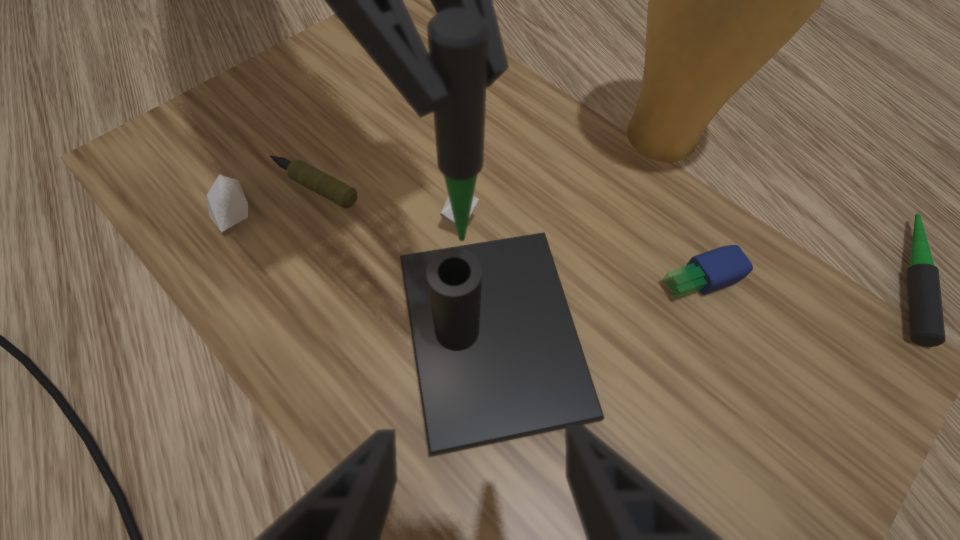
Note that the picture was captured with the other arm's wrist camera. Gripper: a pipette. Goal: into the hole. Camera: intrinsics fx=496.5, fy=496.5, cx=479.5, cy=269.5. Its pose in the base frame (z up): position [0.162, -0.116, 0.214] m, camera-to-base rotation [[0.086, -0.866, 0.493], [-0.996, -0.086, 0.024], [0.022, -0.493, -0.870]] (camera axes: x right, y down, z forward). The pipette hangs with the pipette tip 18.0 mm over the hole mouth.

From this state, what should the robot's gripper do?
Shift the pipette 2.9 mm left and 2.1 mm towards the camera. Then slide it straight in.
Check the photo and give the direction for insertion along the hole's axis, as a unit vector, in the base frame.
[0.00, 0.00, -1.00]
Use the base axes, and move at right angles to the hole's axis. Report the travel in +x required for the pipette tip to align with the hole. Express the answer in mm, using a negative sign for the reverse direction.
-2.5
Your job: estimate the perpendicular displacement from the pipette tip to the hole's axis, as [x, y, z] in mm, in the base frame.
[-2.5, 2.6, 0.0]
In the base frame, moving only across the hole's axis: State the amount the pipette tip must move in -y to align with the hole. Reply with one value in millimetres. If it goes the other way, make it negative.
-2.6
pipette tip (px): (461, 238)
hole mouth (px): (454, 271)
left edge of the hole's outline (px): (437, 272)
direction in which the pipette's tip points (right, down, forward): [-0.02, 0.49, 0.87]
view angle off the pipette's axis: 33°
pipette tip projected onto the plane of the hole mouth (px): (462, 266)
